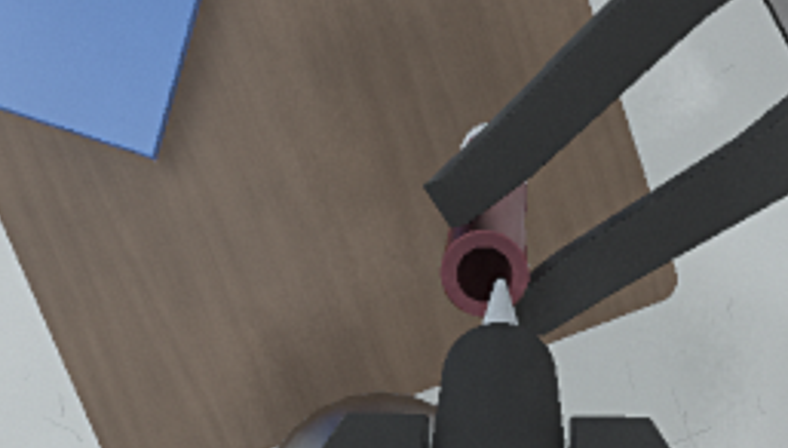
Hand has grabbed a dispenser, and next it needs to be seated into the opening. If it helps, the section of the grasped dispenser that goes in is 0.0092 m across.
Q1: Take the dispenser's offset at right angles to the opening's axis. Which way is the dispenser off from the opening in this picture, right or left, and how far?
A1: Right, 3.0 mm
